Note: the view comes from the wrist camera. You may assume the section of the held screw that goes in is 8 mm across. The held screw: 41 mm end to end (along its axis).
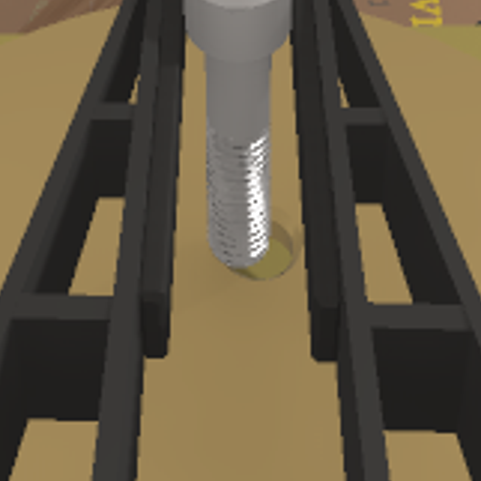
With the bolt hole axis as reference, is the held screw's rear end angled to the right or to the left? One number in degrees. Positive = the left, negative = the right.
-2

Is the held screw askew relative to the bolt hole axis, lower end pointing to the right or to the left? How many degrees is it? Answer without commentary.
left, 2°

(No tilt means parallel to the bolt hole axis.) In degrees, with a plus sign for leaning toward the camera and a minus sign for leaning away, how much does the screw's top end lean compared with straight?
+7°

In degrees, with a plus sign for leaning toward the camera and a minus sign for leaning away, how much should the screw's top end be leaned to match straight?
-7°

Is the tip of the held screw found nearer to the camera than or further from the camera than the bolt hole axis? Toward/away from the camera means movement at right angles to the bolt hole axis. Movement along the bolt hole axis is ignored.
nearer

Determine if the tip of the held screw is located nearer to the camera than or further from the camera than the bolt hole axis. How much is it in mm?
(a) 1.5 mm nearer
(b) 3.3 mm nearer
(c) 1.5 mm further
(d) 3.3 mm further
a

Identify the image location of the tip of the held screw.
(238, 237)

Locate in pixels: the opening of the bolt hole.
(258, 240)

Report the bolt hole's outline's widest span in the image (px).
68 px

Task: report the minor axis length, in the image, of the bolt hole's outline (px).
61 px

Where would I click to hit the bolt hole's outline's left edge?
(225, 241)

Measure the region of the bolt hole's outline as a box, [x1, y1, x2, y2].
[225, 210, 292, 271]

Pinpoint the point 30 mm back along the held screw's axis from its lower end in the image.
(238, 43)

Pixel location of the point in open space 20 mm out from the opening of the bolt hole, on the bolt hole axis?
(251, 100)

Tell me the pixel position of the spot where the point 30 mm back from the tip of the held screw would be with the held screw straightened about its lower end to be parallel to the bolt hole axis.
(226, 22)

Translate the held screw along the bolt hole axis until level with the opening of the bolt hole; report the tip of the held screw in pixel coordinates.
(239, 251)
